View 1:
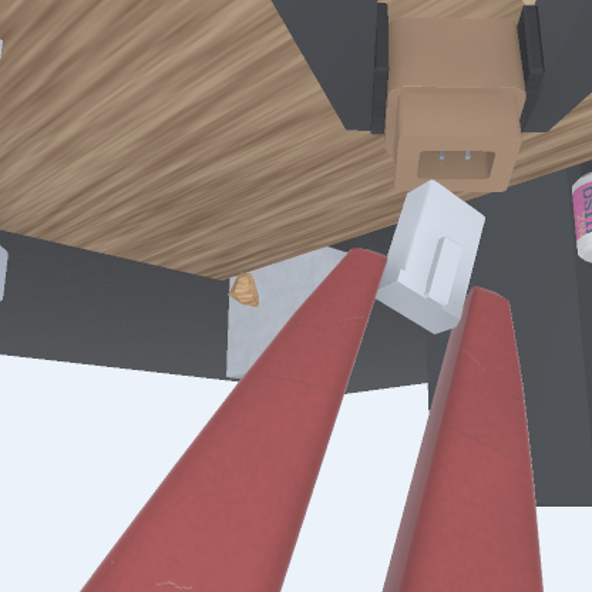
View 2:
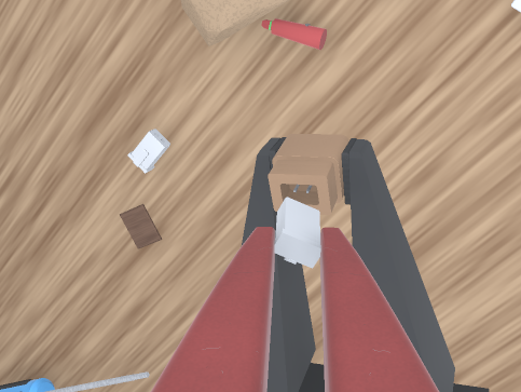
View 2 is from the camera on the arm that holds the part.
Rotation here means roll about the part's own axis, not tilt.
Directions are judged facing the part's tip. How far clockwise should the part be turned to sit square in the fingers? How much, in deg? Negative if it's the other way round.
26
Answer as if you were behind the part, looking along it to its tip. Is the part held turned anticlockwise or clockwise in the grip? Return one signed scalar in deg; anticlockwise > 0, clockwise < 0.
-26
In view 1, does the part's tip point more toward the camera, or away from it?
Away
